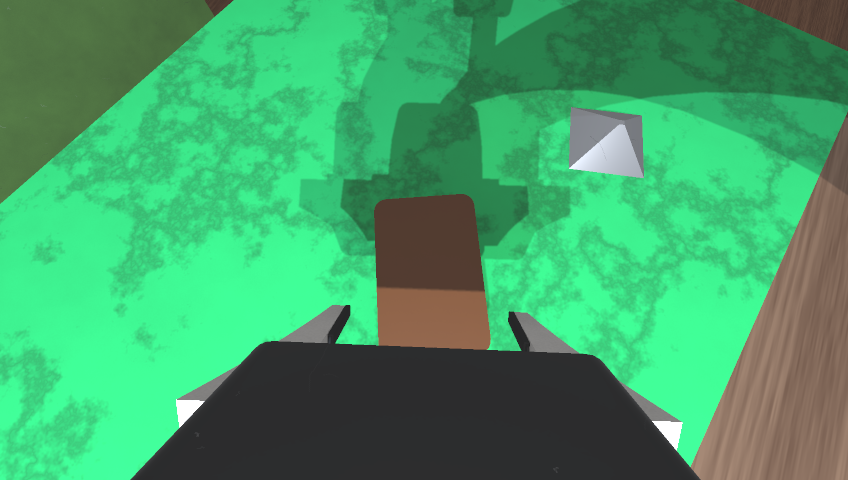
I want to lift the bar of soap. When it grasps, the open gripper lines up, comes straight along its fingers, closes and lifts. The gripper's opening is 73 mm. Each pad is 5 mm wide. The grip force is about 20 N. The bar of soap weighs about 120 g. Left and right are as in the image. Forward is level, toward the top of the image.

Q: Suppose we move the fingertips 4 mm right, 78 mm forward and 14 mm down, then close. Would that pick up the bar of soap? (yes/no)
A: no

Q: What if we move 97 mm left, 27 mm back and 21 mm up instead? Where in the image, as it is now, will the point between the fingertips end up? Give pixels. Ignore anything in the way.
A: (180, 376)

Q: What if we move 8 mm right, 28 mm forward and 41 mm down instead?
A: (441, 272)
